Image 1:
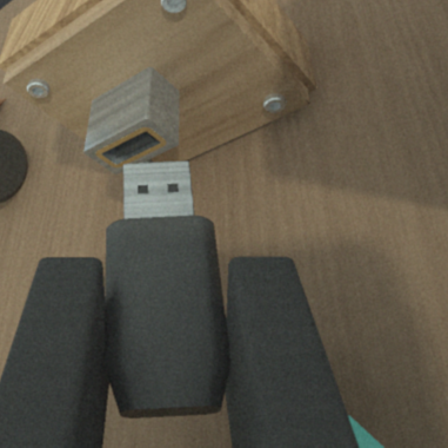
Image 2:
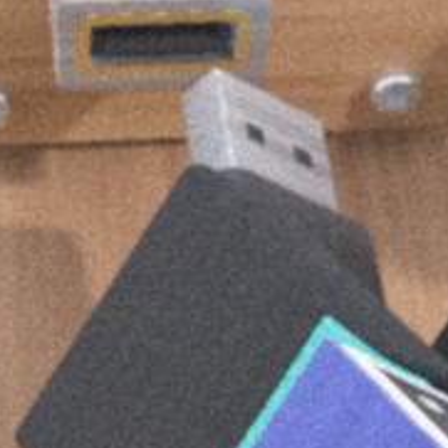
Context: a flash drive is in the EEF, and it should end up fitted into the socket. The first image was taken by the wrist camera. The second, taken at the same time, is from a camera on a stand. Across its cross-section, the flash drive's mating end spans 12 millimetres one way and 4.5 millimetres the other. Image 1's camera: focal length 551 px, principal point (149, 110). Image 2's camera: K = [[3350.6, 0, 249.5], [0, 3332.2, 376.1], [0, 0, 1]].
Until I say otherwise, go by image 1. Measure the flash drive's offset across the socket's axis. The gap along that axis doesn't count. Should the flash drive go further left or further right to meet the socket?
left
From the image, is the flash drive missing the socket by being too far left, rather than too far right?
No
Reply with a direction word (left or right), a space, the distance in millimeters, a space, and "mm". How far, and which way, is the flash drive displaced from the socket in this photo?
right 5.3 mm
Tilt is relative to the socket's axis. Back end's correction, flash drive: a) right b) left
b
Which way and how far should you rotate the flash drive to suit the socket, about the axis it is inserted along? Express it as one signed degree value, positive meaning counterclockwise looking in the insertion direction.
+39°
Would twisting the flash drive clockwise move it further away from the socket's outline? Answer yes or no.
Yes
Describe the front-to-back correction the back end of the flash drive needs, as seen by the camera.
Leaning toward the camera
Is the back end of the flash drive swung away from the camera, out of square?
Yes
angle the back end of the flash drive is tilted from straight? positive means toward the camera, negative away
-2°
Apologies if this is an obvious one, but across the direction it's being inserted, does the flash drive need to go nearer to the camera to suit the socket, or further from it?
further
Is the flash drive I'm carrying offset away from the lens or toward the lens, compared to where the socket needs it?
It's offset toward the lens.
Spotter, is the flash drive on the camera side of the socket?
Yes
